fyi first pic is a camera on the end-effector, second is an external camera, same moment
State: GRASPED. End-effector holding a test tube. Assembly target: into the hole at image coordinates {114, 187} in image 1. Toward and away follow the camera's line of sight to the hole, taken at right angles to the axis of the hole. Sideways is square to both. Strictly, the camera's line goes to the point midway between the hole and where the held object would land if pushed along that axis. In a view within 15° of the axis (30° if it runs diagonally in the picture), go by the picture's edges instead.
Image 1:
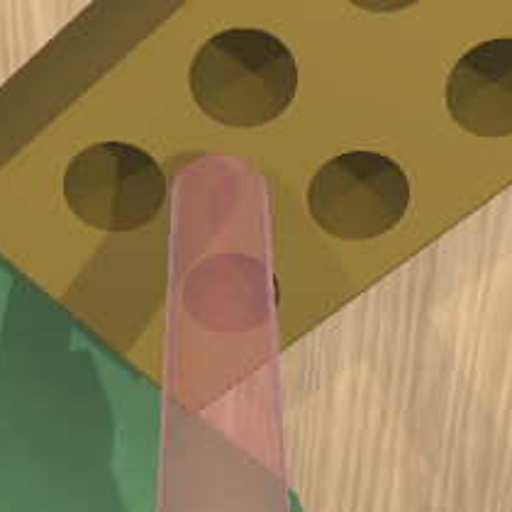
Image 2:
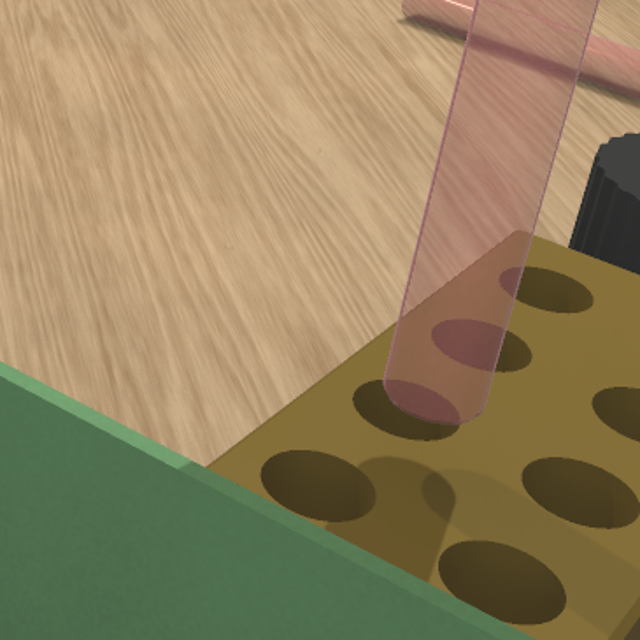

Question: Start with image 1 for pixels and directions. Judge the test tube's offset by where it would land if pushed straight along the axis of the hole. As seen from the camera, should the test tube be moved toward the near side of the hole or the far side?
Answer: far

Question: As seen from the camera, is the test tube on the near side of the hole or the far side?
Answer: near

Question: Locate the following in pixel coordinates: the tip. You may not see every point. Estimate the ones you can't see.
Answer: (219, 192)

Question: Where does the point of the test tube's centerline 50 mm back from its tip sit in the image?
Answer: (221, 402)

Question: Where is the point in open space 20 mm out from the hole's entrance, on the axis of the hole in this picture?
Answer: (106, 255)

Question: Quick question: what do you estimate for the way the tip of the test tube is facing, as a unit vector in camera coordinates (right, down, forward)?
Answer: [-0.01, -0.59, 0.81]

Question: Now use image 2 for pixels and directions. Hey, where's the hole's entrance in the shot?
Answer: (318, 484)

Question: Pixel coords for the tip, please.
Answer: (432, 398)

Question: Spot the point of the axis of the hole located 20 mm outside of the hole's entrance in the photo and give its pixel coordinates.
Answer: (345, 365)

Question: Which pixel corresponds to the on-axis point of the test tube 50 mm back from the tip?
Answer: (518, 70)

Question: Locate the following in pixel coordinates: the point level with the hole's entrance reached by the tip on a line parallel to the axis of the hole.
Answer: (415, 461)

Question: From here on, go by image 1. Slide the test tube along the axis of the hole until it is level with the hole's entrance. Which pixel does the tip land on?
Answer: (219, 157)
